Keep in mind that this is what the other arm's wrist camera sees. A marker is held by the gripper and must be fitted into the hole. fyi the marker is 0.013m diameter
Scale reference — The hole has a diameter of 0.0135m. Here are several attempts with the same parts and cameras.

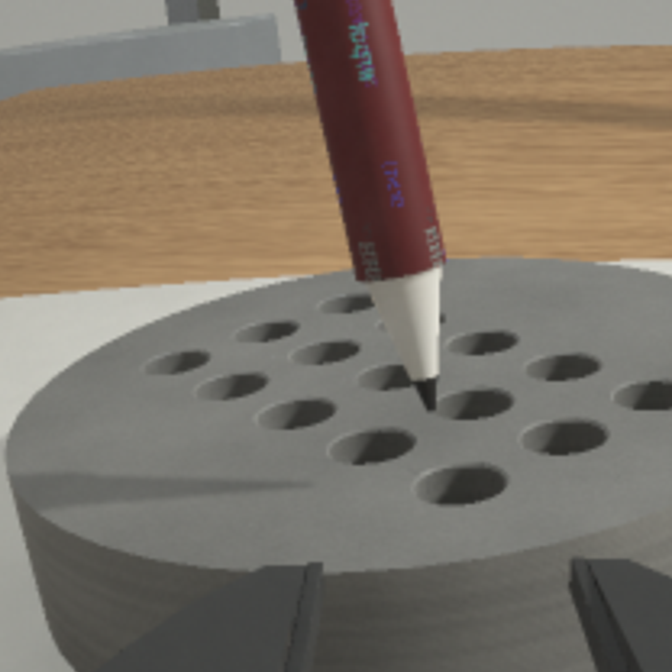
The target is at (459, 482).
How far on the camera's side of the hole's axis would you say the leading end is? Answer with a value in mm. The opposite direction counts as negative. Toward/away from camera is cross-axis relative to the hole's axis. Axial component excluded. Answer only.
-2.3

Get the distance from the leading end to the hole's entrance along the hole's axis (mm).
10.8

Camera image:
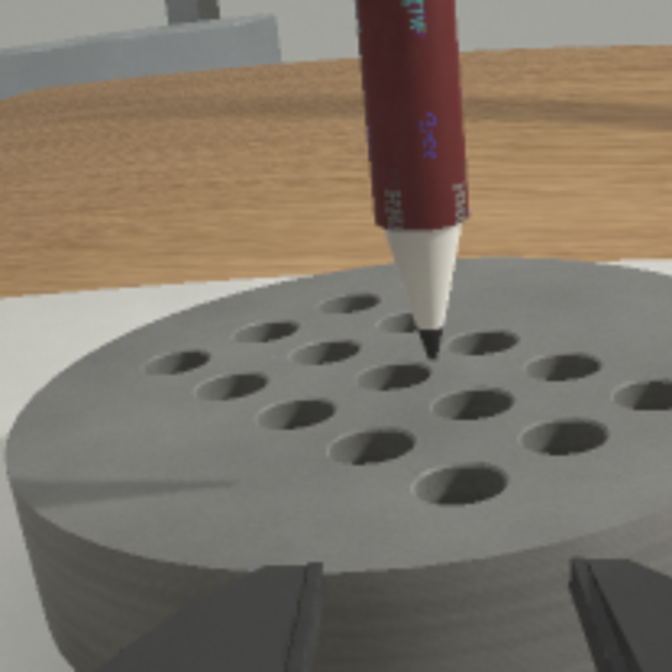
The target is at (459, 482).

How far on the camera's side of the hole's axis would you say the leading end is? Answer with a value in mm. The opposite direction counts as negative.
-4.0

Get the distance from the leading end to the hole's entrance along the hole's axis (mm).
18.0

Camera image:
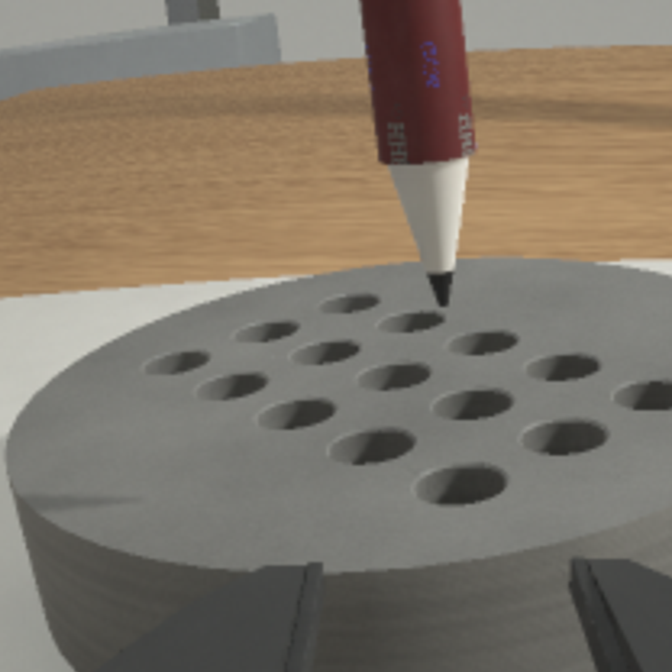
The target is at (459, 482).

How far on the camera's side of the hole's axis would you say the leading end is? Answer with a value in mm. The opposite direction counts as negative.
+0.2

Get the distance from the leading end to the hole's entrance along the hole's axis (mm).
27.0

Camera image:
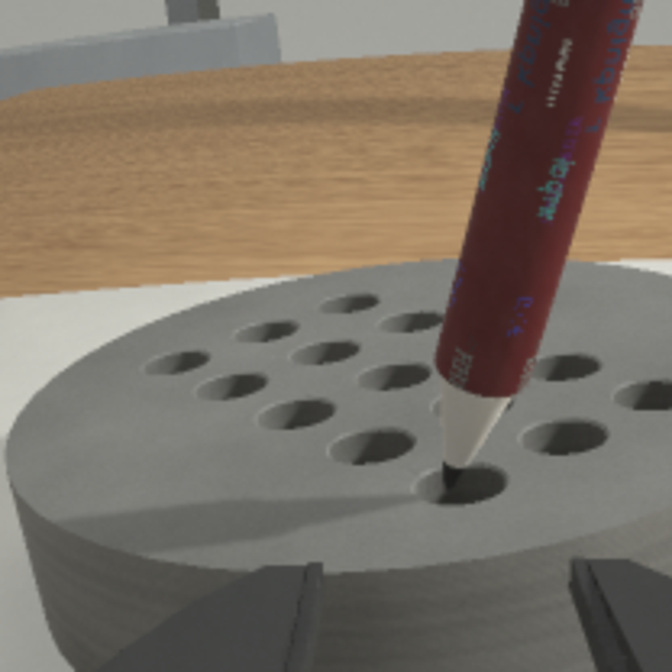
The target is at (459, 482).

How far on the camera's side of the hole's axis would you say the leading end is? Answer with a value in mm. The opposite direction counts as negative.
+3.3

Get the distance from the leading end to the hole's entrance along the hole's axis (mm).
1.1

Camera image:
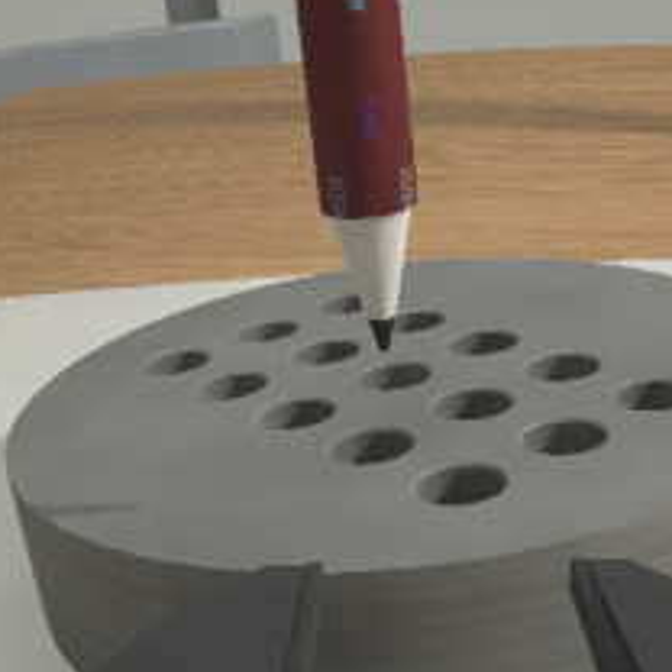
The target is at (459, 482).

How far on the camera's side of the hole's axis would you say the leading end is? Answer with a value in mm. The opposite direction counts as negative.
+1.2

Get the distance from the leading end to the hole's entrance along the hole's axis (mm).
21.9

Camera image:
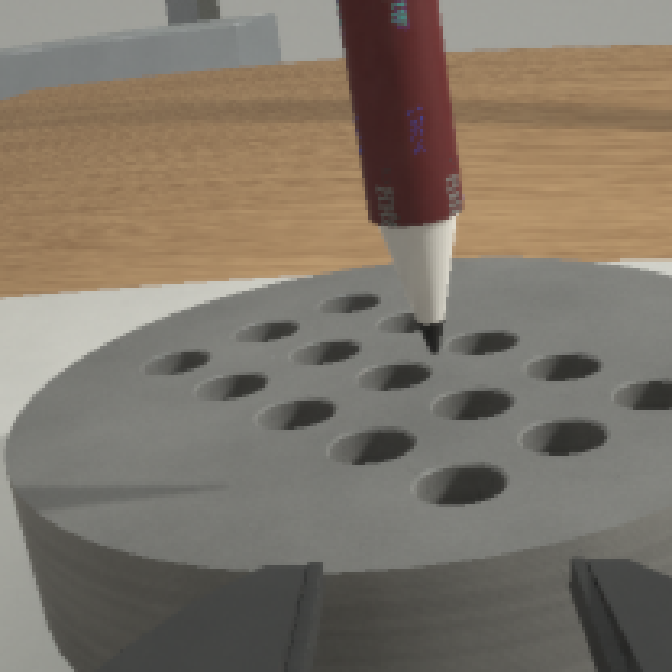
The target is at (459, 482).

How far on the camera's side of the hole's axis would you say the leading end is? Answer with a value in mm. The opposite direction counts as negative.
-2.9

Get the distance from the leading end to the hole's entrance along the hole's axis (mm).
19.3

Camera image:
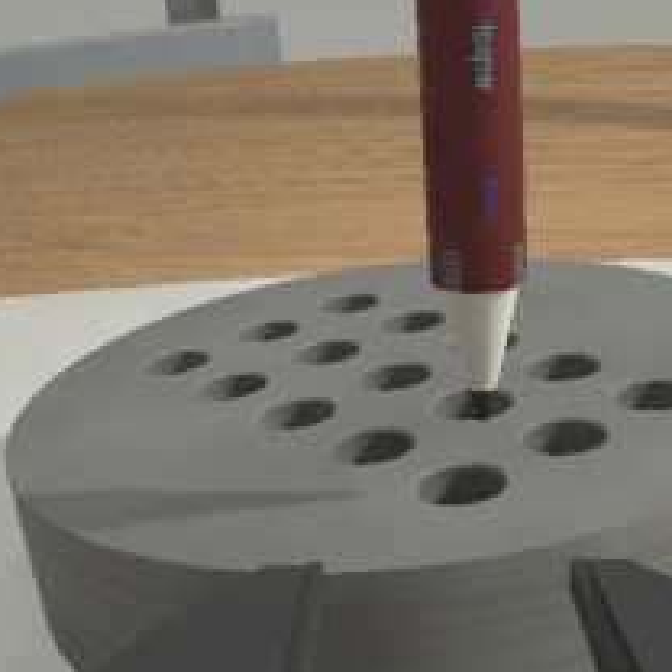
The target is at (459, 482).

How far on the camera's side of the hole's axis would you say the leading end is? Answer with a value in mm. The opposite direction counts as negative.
+2.4

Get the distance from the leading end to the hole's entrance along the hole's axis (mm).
10.6

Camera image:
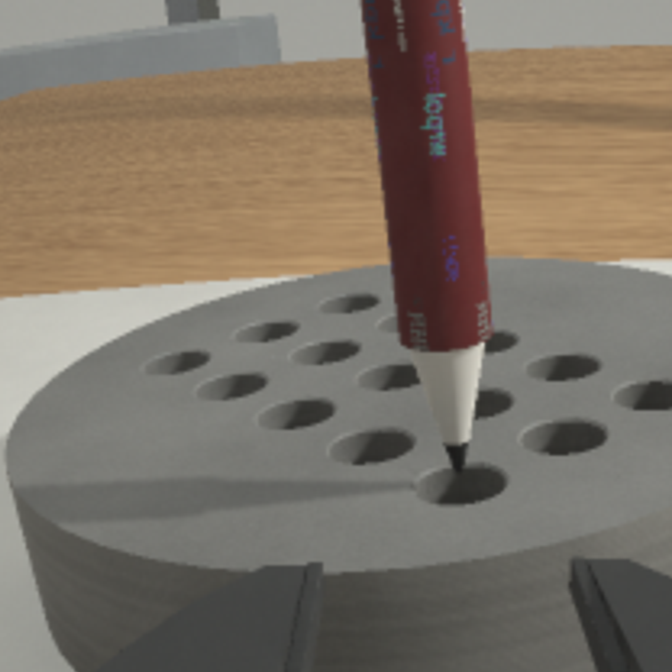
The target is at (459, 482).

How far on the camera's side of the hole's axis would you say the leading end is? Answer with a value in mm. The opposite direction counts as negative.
0.0

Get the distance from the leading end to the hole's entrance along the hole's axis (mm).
1.8
